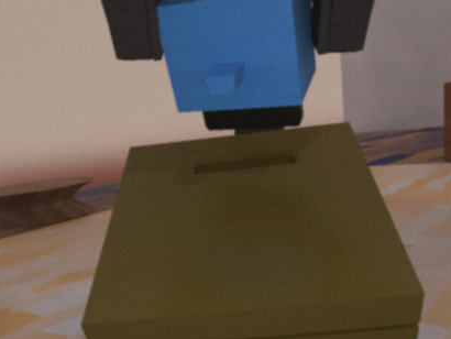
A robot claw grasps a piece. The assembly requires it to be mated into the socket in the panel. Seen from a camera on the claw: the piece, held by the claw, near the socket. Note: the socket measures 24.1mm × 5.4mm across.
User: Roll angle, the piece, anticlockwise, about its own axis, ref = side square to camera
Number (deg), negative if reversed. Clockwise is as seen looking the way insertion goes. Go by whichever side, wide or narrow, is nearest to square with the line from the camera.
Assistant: -17

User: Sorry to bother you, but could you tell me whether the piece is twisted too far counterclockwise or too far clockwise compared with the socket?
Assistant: Clockwise

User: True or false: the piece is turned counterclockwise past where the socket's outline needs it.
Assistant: False

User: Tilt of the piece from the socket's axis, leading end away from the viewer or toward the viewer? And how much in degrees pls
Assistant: Toward, 2°

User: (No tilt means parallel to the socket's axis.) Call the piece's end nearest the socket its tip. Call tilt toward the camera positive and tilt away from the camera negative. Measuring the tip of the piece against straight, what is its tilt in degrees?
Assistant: +2°

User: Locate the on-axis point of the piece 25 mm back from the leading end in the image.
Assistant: (235, 6)

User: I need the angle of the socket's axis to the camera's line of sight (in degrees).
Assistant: 61°

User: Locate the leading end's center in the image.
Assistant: (254, 125)

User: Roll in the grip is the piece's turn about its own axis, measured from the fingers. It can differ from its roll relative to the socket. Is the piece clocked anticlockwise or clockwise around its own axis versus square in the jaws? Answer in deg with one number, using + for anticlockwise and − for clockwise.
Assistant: -17

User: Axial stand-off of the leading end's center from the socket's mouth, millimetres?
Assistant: 9.1 mm

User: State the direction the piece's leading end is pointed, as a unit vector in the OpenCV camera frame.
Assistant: [0.18, 0.78, 0.60]

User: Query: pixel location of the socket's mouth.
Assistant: (244, 161)

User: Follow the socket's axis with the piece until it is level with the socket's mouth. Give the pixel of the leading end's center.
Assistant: (257, 161)

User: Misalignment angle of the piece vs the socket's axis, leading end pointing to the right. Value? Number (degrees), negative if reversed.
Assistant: 3

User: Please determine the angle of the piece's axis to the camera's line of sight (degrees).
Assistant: 67°
